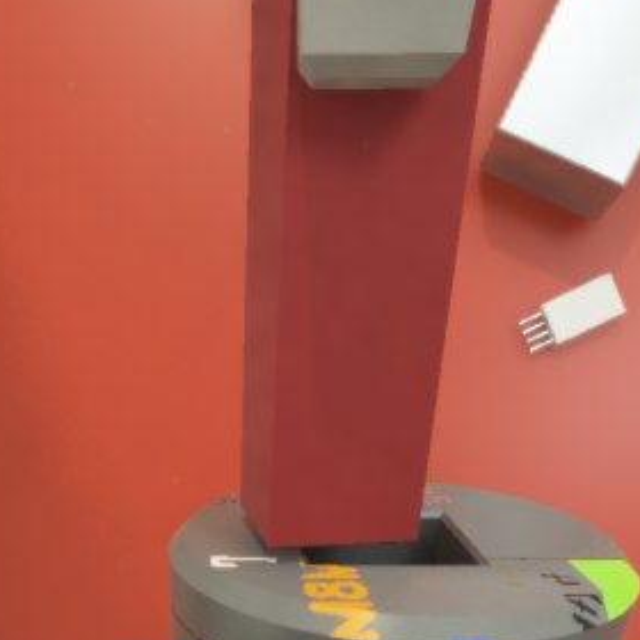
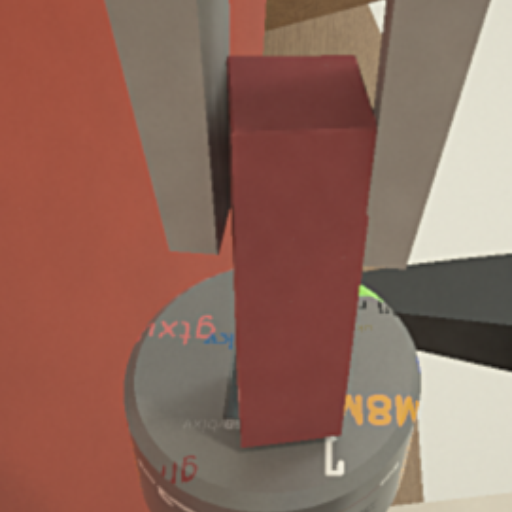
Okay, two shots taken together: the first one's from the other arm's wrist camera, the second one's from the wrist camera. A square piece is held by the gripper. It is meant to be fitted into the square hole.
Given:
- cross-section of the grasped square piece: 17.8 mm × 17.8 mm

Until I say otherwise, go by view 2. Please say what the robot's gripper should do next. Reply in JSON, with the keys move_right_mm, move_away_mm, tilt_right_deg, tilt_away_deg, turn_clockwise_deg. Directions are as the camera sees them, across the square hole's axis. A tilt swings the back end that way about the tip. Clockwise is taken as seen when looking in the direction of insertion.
{"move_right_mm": -0.6, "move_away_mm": 7.7, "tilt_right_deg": 0, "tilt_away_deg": 0, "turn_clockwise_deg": 8}

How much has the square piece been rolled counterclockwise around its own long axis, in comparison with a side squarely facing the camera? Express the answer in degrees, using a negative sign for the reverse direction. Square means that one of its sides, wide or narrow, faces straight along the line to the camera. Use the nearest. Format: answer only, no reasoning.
8

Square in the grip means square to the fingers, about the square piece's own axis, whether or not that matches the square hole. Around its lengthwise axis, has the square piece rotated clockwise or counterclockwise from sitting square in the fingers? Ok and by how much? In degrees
12° counterclockwise

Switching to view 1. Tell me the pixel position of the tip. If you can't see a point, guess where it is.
[322, 523]

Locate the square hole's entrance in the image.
[380, 535]

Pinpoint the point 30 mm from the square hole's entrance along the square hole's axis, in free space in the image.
[411, 269]

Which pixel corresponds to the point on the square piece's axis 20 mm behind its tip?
[335, 351]

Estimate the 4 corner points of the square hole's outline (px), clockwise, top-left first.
[293, 512], [440, 512], [484, 563], [310, 563]

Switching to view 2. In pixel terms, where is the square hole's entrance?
[284, 371]

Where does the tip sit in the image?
[287, 399]

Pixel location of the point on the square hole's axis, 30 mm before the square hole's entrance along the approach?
[288, 265]

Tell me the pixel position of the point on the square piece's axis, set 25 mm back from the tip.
[290, 312]

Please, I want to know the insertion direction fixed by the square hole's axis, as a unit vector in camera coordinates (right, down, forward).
[-0.11, 0.76, 0.64]

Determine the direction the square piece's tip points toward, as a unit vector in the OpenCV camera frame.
[-0.11, 0.76, 0.64]

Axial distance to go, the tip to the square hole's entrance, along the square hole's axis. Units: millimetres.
1.8 mm

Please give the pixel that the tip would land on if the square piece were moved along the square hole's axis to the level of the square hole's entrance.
[286, 405]

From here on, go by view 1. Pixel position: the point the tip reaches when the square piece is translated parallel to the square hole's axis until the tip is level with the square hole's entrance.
[321, 537]

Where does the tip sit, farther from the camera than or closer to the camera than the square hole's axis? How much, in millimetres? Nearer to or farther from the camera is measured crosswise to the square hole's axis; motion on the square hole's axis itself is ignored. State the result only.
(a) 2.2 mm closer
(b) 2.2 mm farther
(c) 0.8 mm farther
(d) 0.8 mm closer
a
